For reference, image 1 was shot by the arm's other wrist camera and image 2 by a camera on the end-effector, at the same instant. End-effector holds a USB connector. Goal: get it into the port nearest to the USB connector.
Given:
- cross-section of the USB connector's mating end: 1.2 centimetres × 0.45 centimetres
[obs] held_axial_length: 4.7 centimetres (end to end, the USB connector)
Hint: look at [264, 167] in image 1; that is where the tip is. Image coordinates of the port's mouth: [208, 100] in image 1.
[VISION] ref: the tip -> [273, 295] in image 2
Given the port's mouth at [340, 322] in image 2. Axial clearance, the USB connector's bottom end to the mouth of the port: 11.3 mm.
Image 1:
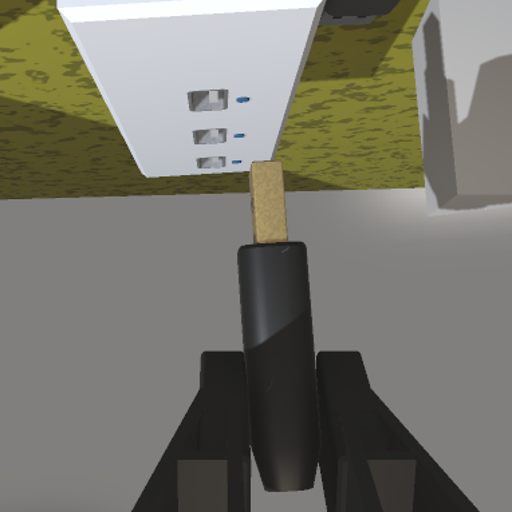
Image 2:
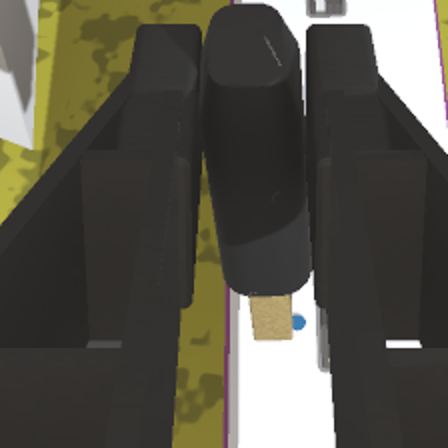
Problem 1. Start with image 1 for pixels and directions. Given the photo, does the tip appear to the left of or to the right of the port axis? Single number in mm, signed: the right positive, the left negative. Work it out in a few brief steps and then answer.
Tip at [264, 167], port at [208, 100]
Gap along the axis ≈ 11.3 mm
Pushed straight in, it lands at [259, 93]
Its miss has a component of 51.7 px to the right
Scale that way ≈ 6.54 px/mm
Offset = 51.7 / 6.54 = 7.9 mm
Answer: +7.9
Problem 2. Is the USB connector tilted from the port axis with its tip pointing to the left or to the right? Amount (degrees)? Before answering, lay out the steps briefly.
Tip at [264, 167]
30 mm back along its center line: [279, 368]
If it were straight, that would be at [279, 368]
The difference has a component of 0.1 px to the right
At about 6.85 px/mm, that's 0.1 / 6.85 = 0.0 mm
Its tail end leans asin(0.0 / 30) = 0° that way
Answer: 0 deg
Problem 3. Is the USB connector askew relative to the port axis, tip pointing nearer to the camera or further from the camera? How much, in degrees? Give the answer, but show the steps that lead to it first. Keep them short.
If it were straight, the USB connector would be seen about 81° from end-on
It's seen about 81° from end-on
Its tail end leans 81 - 81 = 0°
Answer: 0 deg
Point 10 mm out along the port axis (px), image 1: [212, 164]
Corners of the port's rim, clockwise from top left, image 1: [190, 91], [224, 89], [224, 108], [192, 110]
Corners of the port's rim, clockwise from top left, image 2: [318, 278], [358, 276], [363, 367], [321, 369]
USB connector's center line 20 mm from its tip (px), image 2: [262, 201]
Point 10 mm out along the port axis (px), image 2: [338, 280]
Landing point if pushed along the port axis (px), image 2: [278, 341]
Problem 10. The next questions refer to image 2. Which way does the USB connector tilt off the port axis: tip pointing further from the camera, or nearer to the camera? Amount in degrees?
0 deg
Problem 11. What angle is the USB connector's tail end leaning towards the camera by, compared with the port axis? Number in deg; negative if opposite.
0
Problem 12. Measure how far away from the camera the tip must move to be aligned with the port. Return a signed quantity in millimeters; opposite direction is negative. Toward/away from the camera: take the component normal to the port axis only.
+2.1
